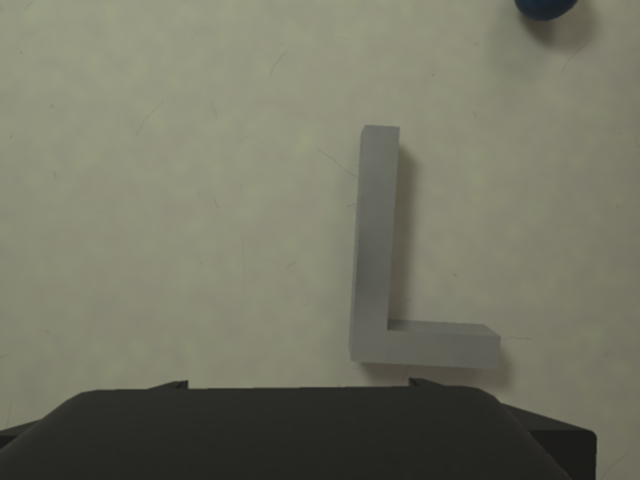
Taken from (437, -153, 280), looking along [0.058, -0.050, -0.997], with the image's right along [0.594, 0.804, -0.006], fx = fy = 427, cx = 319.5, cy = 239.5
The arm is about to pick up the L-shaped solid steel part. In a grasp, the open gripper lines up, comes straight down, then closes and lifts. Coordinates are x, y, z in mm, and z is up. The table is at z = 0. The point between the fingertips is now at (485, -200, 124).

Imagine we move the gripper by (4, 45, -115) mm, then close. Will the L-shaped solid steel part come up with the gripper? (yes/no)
yes

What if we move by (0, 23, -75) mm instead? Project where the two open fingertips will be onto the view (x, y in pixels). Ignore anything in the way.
(264, 304) and (415, 302)
